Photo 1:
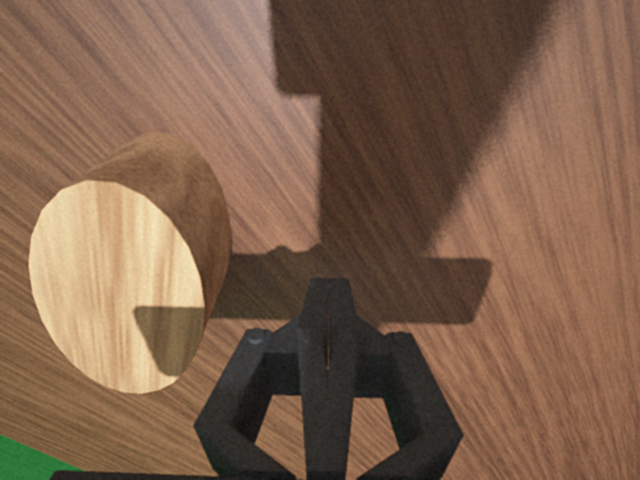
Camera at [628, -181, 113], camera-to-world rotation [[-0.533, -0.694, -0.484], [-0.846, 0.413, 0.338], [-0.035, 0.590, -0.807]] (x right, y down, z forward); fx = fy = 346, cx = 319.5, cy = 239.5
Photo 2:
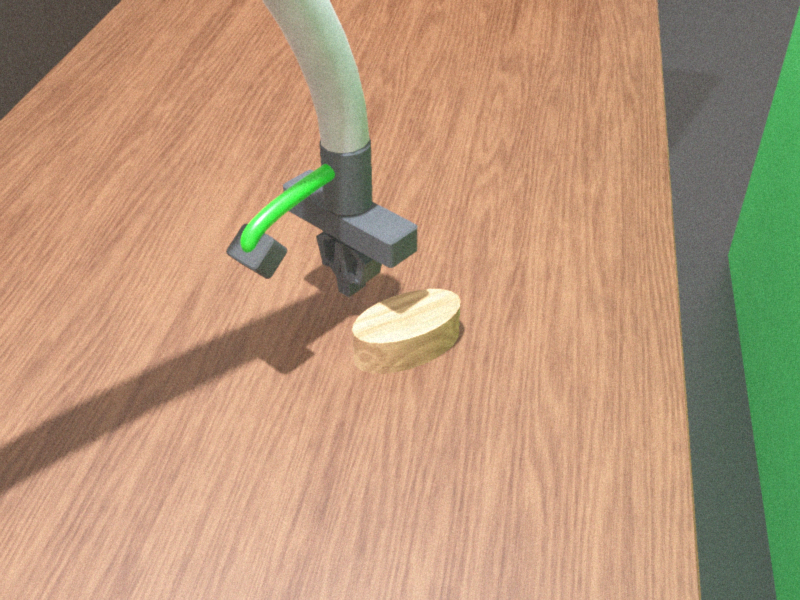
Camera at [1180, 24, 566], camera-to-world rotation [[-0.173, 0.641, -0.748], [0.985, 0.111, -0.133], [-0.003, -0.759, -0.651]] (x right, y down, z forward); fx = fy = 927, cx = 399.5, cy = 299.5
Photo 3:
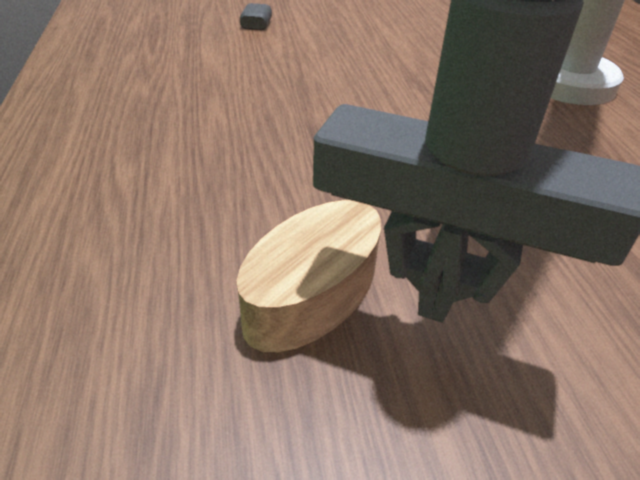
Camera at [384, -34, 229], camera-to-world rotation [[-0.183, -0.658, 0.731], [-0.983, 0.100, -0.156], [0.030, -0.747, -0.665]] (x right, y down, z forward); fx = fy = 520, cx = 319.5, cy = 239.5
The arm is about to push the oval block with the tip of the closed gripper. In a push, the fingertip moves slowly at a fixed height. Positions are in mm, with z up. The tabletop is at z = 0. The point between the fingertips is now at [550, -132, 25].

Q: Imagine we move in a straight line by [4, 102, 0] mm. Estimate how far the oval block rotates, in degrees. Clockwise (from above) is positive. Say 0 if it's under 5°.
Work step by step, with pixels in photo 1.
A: The push goes from [329, 300] to [134, 374].
In photo 1, it goes mostly left.
The center of mass is at [144, 277]. Projected to the push's height, it's at [136, 289].
The push's line passes below the center of mass.
Pushing left, below the center of mass, turns it clockwise.
Answer: 21

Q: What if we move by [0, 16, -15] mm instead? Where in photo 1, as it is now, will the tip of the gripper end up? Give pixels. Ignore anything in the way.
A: [296, 287]

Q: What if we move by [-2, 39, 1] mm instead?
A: [248, 340]

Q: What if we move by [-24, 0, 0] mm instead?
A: [360, 337]
